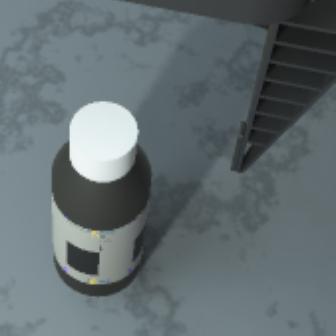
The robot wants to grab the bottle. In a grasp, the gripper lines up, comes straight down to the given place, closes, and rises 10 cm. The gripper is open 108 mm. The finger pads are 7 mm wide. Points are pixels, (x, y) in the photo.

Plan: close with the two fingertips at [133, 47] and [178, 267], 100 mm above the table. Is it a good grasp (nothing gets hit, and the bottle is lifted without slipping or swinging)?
No.
